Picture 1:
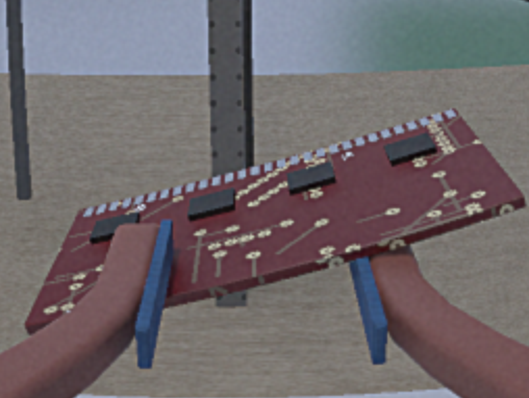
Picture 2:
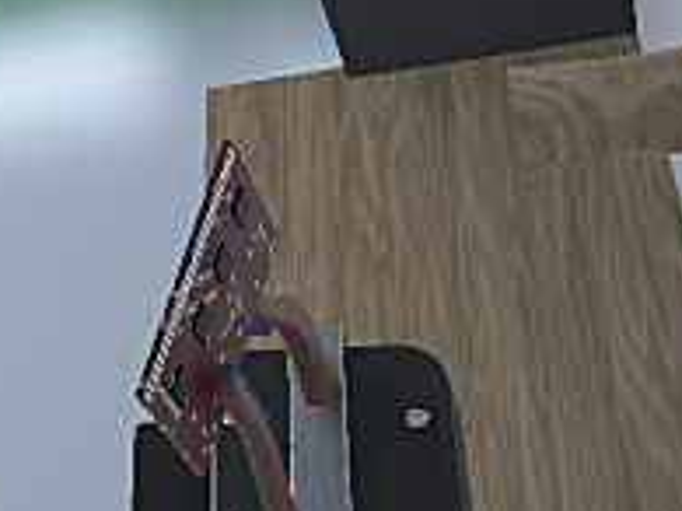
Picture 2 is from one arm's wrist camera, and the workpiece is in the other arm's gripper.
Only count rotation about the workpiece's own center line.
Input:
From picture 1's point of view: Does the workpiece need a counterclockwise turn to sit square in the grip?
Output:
no
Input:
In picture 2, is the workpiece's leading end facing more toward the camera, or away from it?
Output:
toward
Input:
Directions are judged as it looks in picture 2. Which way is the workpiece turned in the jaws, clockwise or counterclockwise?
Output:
clockwise
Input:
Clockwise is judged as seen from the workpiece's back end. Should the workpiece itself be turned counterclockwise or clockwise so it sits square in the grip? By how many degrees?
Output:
clockwise, 15 degrees
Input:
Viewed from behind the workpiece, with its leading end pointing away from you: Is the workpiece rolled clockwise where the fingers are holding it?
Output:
no
